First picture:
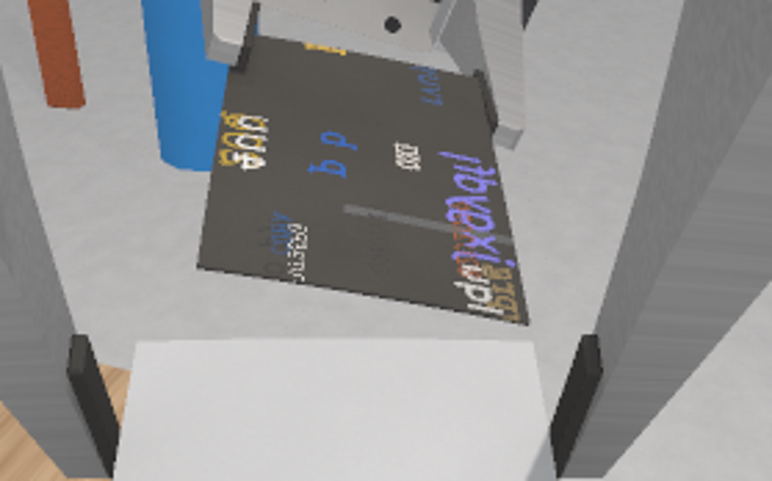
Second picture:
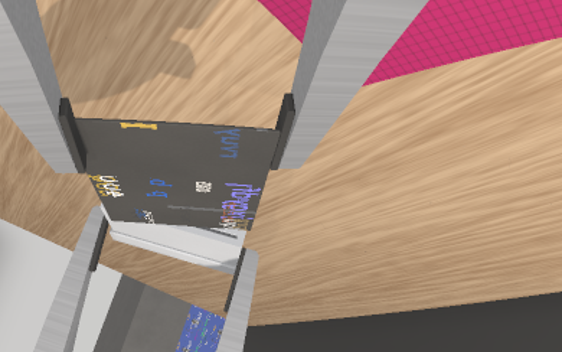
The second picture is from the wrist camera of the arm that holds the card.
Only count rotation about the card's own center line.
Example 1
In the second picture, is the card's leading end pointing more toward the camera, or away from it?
away
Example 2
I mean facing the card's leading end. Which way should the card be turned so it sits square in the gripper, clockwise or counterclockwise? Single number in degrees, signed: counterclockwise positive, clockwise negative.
-6
